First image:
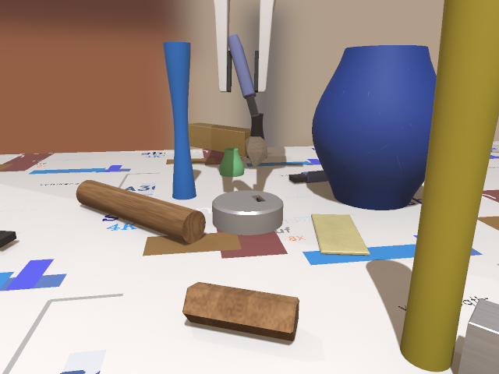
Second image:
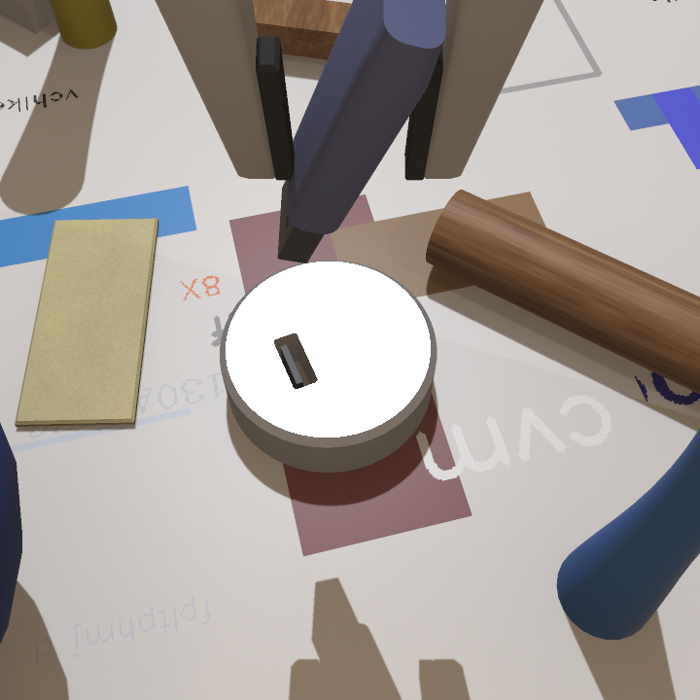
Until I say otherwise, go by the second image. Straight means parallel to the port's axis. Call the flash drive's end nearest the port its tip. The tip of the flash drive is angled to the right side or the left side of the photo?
It is angled to the left side.

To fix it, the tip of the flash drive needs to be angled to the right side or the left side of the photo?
It needs to be angled to the right side.

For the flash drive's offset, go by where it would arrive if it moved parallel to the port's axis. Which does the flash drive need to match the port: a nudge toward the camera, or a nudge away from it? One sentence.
It needs a nudge away from the camera.

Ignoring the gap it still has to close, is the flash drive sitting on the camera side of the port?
Yes

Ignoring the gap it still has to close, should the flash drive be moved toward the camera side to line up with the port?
No

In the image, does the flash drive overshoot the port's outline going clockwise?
Yes.

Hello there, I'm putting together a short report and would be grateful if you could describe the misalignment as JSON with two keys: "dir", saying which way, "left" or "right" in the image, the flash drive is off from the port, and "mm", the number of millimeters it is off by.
{"dir": "right", "mm": 2}

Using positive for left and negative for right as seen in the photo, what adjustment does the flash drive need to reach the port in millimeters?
+2 mm

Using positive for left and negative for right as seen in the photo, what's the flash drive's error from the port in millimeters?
-2 mm

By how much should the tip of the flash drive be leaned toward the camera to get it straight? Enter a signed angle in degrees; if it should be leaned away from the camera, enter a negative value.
13.3°

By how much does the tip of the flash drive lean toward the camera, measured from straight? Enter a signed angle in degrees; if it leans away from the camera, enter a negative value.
-13.3°

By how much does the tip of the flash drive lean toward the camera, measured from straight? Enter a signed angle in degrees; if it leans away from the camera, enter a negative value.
-13.3°
